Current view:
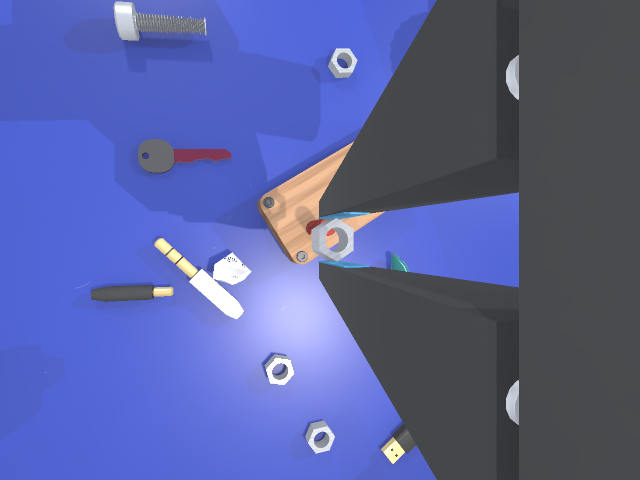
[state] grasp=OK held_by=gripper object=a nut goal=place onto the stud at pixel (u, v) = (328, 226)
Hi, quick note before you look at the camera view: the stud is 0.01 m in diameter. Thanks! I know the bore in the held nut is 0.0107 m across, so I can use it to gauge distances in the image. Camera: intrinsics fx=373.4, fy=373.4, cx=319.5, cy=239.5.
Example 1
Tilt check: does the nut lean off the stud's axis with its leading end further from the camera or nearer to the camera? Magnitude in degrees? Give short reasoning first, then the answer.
Leading end at x=328, y=240
10 mm back along its center line: x=338, y=239
If it were straight, that would be at x=335, y=240
The difference has a component of 3.6 px further from the camera
At about 2.29 px/mm, that's 3.6 / 2.29 = 1.6 mm
Its tail end leans asin(1.6 / 10) = 9° that way, so its leading end points nearer to the camera
=> nearer, 9 degrees

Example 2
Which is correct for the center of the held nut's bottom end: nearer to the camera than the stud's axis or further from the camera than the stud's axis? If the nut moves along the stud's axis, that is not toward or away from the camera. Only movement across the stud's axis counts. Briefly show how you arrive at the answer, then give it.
Leading end at x=328, y=240, stud at x=328, y=226
Gap along the axis ≈ 35.2 mm
Pushed straight on, it lands at x=309, y=240
Its miss has a component of 19.7 px nearer to the camera
Scale that way ≈ 1.8 px/mm
Offset = 19.7 / 1.8 = 10.9 mm
=> nearer

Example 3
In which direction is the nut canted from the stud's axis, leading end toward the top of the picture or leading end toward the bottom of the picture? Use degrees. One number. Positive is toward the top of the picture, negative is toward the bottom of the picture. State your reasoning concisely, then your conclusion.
Leading end at x=328, y=240
10 mm back along its center line: x=338, y=239
If it were straight, that would be at x=335, y=240
The difference has a component of 0.0 px toward the top of the picture
At about 2.4 px/mm, that's 0.0 / 2.4 = 0.0 mm
Its tail end leans asin(0.0 / 10) = 0° that way
=> 0

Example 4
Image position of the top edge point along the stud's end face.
x=327, y=217

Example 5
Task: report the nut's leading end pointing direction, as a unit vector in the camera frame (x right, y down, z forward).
[-0.41, 0.01, 0.91]
